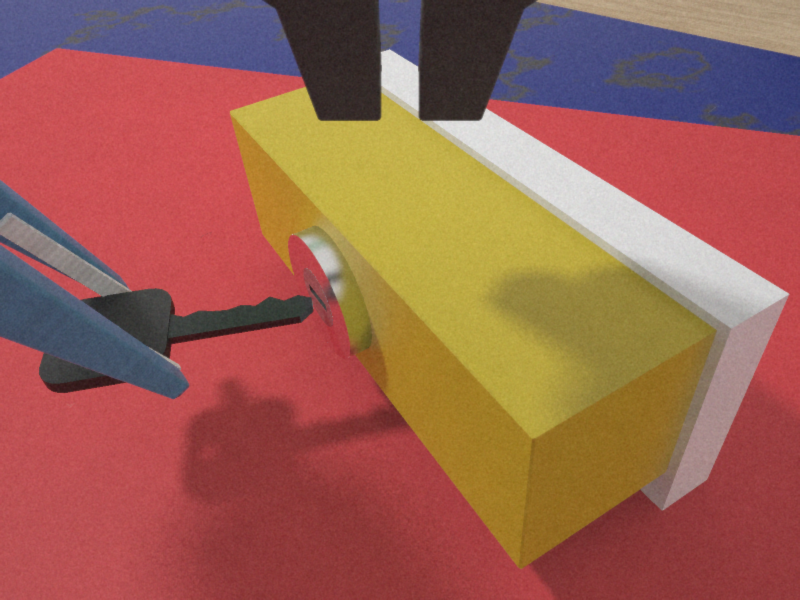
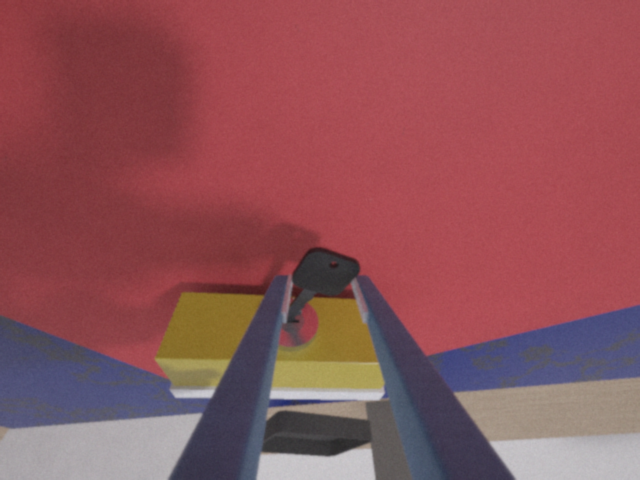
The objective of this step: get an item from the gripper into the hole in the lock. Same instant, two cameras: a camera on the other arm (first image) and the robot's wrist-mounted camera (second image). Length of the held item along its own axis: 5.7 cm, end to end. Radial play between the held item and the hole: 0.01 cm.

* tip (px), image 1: x=312, y=304
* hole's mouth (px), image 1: x=317, y=297
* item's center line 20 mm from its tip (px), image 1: x=222, y=319
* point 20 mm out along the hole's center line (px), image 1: x=235, y=334
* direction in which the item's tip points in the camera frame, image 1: [0.98, -0.16, 0.09]
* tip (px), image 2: x=288, y=319
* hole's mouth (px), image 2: x=291, y=320
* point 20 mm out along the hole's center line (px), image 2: x=292, y=300
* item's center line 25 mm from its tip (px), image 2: x=307, y=295
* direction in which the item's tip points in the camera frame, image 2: [-0.44, 0.64, 0.63]
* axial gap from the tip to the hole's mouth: 2 mm
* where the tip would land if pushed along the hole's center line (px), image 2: x=288, y=321
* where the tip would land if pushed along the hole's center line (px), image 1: x=321, y=300
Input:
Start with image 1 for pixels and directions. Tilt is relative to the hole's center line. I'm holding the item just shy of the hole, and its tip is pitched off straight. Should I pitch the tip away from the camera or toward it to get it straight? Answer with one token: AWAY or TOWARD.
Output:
AWAY
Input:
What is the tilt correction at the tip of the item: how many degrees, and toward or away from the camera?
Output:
15° away from the camera
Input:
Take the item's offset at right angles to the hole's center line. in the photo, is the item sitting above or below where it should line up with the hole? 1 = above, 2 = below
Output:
2
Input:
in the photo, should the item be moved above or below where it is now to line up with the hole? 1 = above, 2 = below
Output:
1
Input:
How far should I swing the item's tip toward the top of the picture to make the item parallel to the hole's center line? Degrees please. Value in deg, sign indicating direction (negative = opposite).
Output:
+15
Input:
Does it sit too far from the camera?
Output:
No.
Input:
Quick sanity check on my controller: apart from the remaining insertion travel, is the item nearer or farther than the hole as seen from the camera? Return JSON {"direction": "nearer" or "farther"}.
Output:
{"direction": "nearer"}
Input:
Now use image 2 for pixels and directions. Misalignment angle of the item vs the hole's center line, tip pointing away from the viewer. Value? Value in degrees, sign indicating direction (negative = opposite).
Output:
+1
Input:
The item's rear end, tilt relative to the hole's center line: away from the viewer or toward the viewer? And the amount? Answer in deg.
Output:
1° toward
